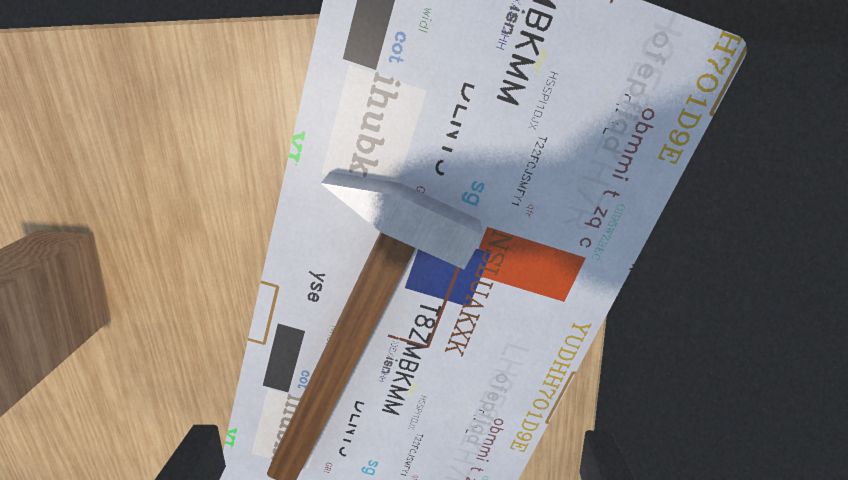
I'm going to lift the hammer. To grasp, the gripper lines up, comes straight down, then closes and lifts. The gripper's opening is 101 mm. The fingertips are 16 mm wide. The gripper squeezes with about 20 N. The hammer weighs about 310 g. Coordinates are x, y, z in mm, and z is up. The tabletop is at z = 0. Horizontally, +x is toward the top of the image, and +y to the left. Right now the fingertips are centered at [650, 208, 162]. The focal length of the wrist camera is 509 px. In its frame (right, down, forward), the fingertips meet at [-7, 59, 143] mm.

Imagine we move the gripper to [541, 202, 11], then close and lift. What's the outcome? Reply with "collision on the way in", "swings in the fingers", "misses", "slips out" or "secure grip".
collision on the way in

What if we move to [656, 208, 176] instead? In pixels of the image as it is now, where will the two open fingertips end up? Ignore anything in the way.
[196, 472] and [599, 479]

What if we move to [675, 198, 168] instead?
[233, 391] and [637, 396]

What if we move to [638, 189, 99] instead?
[333, 354] and [585, 357]

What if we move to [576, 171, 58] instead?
[390, 407] and [585, 410]
